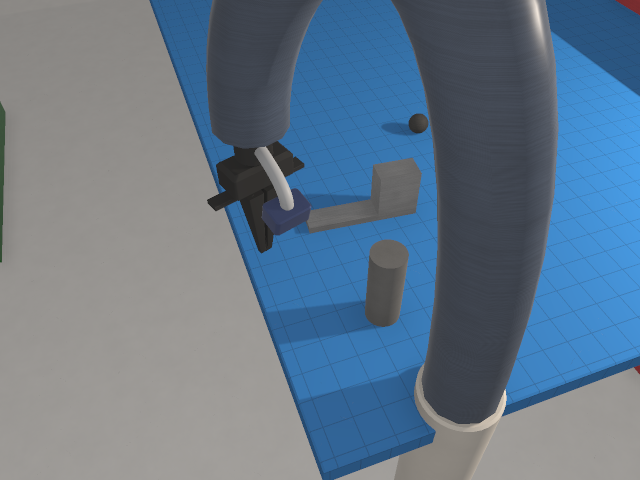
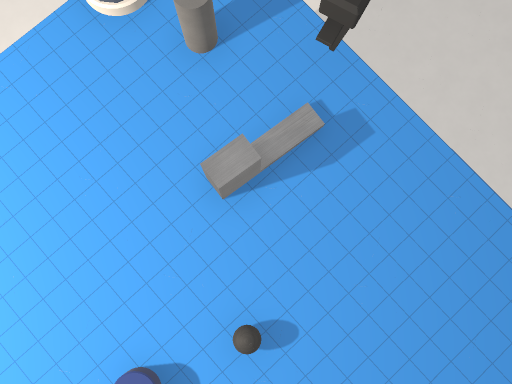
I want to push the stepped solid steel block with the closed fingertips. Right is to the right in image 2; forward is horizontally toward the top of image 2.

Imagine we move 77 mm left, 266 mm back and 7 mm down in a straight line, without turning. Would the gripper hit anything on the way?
No.
